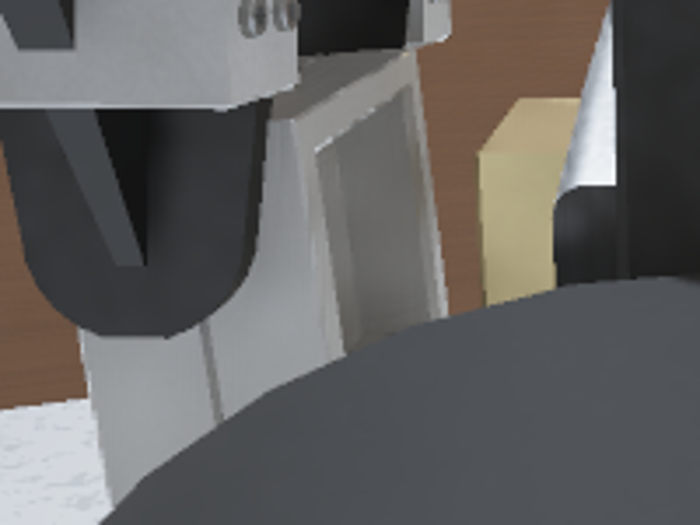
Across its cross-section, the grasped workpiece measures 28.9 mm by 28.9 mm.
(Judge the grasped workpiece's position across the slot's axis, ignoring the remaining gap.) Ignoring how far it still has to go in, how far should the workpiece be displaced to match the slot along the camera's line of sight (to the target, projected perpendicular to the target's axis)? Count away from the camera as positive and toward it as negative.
-12.0 mm
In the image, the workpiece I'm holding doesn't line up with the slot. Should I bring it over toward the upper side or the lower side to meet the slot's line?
lower
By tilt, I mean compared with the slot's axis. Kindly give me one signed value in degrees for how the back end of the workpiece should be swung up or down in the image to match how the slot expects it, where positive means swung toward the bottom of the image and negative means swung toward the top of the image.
-4°
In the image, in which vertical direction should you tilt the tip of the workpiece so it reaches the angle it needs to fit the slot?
Down
